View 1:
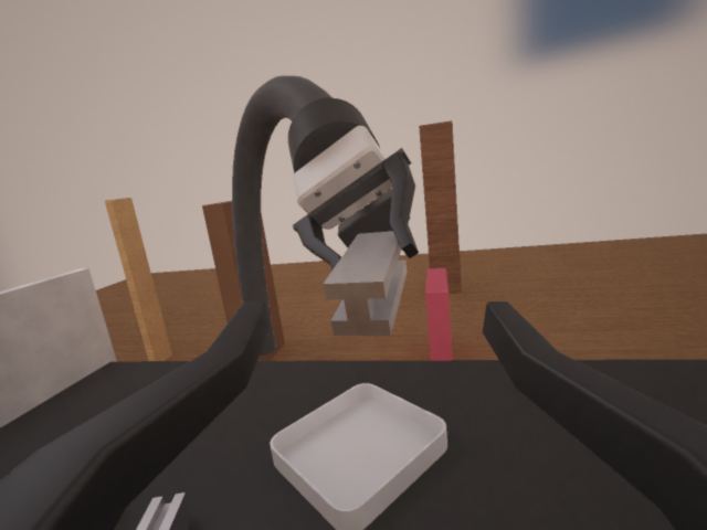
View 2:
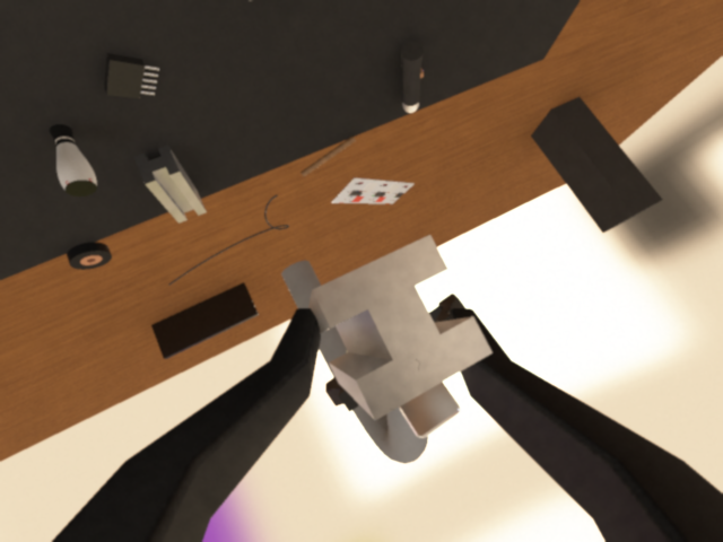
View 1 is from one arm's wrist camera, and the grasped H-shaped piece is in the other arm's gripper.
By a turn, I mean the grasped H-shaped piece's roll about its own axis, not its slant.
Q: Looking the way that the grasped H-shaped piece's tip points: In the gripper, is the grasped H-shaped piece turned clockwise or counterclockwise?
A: counterclockwise

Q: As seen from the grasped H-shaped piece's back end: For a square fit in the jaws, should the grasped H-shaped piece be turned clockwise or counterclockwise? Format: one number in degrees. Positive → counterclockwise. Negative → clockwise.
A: -27

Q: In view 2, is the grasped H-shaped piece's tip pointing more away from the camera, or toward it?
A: away

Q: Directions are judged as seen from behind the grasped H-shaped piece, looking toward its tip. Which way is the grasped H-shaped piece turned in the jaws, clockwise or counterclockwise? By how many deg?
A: 27° counterclockwise

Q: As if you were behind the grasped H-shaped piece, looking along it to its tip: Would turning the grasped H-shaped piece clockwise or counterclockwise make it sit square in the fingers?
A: clockwise
